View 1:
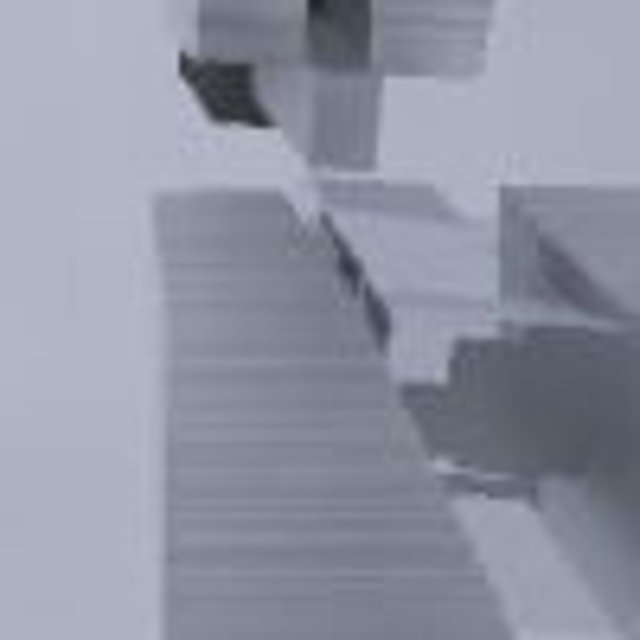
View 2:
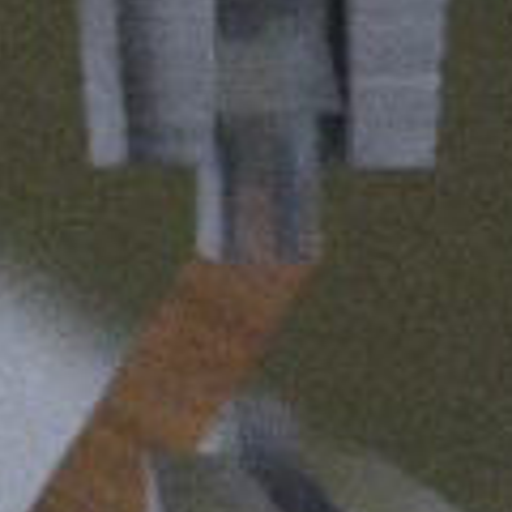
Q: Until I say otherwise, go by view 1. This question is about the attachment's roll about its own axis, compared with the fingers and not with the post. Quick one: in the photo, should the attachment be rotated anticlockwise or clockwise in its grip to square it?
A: It should be rotated anticlockwise in its grip.
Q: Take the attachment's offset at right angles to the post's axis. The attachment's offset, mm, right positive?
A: -2 mm
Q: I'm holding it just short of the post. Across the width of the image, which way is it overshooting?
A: To the left.
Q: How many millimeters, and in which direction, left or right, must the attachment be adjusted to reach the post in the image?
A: 2 mm, right
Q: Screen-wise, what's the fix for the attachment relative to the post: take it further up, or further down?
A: Take it further up on the screen.
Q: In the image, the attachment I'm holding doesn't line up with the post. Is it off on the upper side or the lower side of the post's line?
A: lower
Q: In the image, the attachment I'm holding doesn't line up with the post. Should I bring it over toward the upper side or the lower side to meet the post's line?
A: upper
